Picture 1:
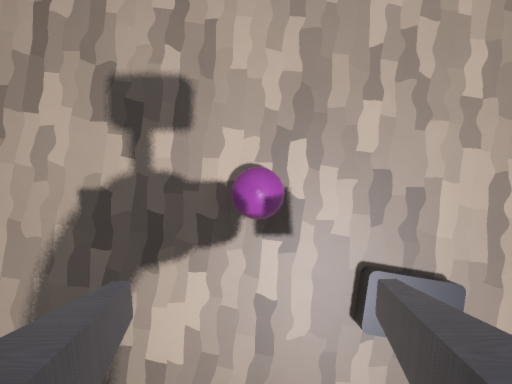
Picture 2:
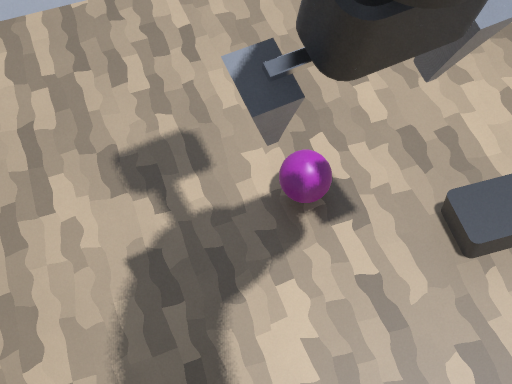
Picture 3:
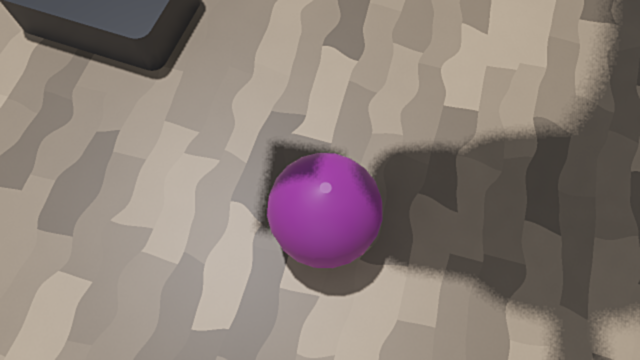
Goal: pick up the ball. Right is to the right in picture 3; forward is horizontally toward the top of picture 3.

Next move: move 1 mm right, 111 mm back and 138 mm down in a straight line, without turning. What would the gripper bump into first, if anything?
Nothing
